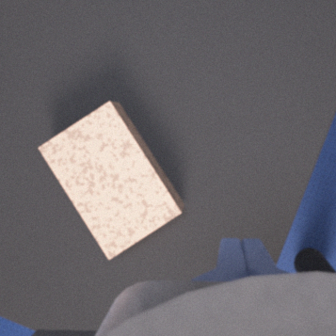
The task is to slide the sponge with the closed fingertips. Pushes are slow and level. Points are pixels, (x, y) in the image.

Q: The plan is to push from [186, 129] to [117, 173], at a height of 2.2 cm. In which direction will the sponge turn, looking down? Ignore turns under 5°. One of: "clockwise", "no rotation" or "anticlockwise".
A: no rotation
